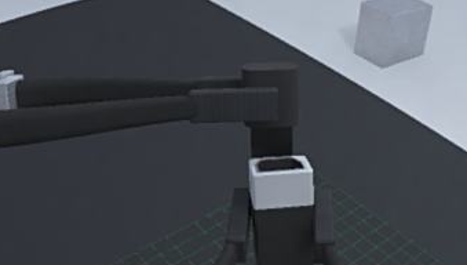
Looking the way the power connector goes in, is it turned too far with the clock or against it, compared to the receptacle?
With it
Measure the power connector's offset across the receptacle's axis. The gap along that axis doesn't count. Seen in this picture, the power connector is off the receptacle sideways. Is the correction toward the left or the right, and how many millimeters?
Toward the right, 2.4 mm
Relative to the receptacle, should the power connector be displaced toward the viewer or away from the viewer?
Toward the viewer
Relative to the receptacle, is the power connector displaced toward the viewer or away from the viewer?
Away from the viewer
